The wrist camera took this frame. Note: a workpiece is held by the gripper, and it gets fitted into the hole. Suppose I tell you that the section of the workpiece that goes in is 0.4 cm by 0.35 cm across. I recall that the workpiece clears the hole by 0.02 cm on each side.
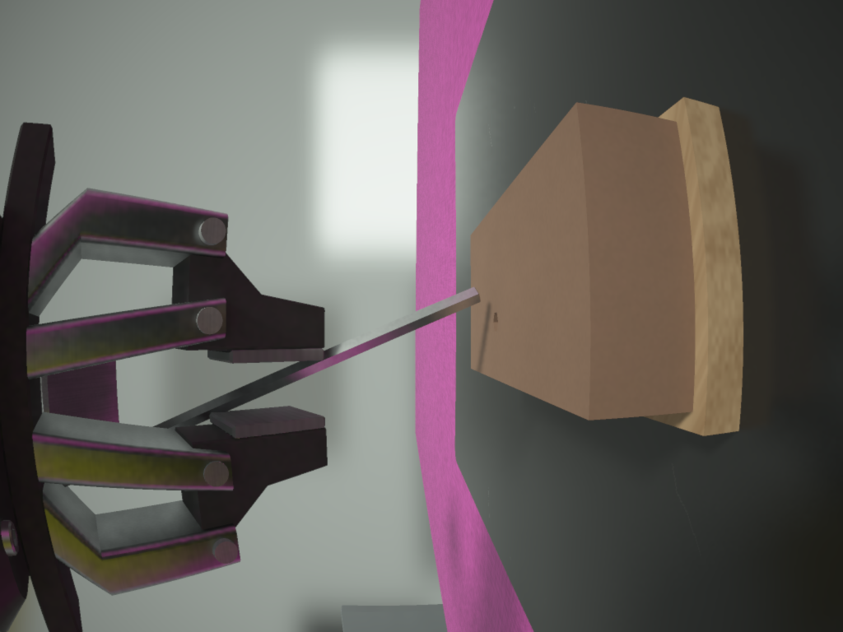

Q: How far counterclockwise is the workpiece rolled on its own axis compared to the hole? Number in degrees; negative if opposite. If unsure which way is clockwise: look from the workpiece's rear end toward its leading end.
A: 0
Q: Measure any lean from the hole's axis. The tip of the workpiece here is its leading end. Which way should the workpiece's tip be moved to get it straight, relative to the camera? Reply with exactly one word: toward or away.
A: toward
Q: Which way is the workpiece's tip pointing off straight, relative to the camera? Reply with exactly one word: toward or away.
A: away
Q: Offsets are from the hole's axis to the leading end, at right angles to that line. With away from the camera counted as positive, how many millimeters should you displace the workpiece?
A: -3 mm
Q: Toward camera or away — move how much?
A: 3 mm toward the camera.
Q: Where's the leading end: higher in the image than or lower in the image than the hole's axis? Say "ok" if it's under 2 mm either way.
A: Higher
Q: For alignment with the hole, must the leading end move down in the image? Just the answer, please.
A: Yes
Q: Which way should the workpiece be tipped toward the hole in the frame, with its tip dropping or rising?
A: dropping
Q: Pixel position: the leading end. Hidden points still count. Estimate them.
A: (477, 294)
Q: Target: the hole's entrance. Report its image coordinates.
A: (495, 321)
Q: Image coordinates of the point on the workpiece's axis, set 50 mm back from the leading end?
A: (259, 388)
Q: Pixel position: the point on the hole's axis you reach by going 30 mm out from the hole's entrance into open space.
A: (350, 321)
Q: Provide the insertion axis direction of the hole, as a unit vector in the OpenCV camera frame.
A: [1.00, 0.00, 0.08]
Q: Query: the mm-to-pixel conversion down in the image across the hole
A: 4.8
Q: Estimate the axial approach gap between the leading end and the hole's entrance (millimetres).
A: 3 mm
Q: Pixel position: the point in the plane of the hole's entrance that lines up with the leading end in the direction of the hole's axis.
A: (492, 294)
